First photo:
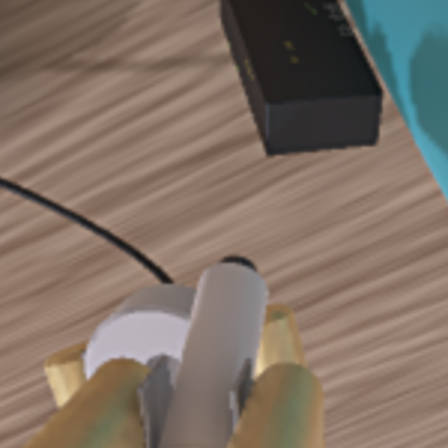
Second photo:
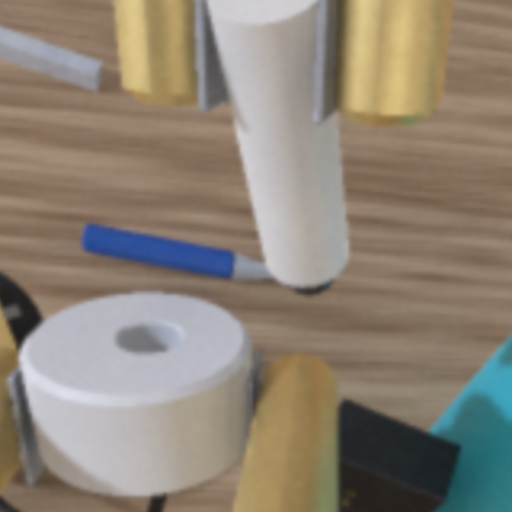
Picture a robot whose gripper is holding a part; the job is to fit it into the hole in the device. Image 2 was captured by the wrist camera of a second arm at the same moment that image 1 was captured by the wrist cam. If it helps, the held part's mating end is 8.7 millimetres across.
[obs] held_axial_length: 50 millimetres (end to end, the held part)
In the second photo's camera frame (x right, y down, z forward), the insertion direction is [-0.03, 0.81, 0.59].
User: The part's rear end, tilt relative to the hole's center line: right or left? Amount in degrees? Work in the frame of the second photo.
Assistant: 9° left

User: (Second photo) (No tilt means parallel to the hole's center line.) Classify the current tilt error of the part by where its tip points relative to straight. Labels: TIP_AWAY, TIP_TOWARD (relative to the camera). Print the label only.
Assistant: TIP_AWAY

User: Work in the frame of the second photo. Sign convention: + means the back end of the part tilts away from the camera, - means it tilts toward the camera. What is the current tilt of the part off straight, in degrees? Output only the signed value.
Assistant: -24

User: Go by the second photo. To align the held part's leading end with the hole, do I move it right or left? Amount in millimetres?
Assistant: 26.0 mm left

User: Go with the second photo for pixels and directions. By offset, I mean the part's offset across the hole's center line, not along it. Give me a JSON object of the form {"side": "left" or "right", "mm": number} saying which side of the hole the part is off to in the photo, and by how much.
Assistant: {"side": "right", "mm": 26.0}

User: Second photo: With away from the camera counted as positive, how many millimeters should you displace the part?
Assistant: -16.7 mm

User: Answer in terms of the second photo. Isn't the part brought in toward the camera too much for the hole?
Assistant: No
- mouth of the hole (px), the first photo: x=165, y=375
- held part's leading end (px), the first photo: x=237, y=270
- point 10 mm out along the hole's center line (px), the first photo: x=152, y=393
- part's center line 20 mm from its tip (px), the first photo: x=223, y=342
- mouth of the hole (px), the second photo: x=149, y=336
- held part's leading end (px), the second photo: x=310, y=276
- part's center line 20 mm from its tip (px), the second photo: x=296, y=186
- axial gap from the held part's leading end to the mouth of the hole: 2.0 mm
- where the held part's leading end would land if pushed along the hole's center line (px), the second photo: x=310, y=287
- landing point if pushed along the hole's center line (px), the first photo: x=239, y=268
